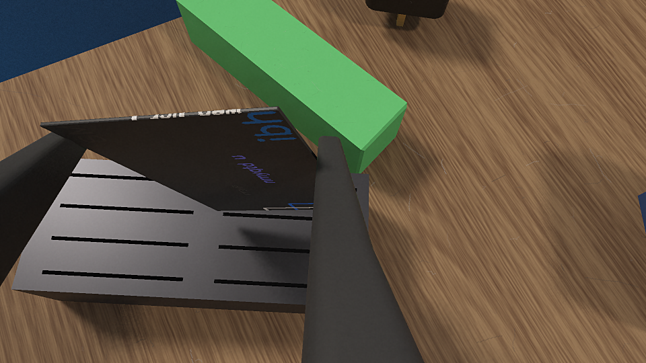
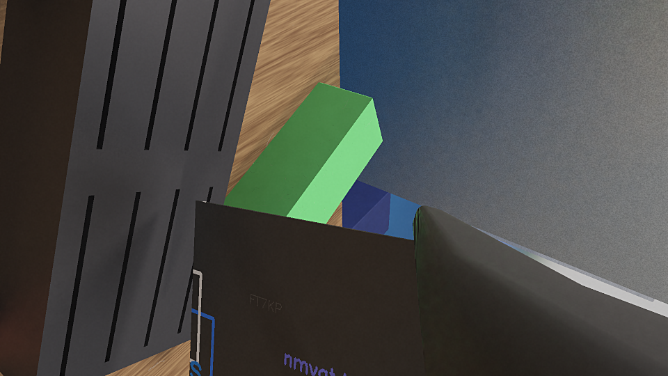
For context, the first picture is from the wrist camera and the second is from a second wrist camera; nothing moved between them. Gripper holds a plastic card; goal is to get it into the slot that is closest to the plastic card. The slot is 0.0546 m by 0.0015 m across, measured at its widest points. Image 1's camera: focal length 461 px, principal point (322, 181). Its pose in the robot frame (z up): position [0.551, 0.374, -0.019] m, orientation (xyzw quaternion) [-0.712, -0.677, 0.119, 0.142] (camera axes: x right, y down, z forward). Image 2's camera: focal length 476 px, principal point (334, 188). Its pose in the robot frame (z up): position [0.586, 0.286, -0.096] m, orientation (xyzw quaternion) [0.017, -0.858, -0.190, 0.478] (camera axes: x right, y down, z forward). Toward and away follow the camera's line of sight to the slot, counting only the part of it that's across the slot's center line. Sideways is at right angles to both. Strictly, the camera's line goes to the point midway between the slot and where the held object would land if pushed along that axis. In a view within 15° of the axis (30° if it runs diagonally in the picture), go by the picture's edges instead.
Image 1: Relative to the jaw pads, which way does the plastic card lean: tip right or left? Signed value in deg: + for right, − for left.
14
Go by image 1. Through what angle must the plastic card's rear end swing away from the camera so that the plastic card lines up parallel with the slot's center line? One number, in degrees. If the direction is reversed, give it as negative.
2
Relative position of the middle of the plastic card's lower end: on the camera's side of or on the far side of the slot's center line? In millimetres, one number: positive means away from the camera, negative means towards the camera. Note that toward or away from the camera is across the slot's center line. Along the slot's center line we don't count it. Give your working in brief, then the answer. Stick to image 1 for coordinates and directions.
Image 1: tip at (283, 209), slot at (289, 217)
Image 2: tip at (193, 291), slot at (161, 271)
Let g be the gap along the axis, d the offset away from image 1's camera, and s the offset to the right in image 1
s ≈ -1.7 mm
In image 1 it looks 3.5 mm out along the axis: 0.29 g + 0.96 d + 0.01 s = 3.5
In image 2 it looks 10.9 mm out along the axis: 0.75 g + 0.42 d + 0.5 s = 10.9
Solving: g = 16.4 mm, d = -1.3 mm
=> -1.3
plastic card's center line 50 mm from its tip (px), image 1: (226, 169)
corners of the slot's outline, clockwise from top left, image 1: (225, 212), (354, 219), (354, 222), (224, 215)
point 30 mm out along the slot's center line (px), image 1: (285, 192)
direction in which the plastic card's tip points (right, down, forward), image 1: [0.23, 0.27, 0.93]
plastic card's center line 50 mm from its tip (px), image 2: (328, 341)
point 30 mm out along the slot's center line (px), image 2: (229, 315)
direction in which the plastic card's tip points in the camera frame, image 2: [-0.80, -0.10, 0.59]
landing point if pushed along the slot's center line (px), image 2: (157, 268)
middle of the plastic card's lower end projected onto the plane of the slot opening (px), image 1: (285, 221)
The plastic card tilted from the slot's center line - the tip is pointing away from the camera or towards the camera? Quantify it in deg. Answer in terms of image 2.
away, 13 degrees
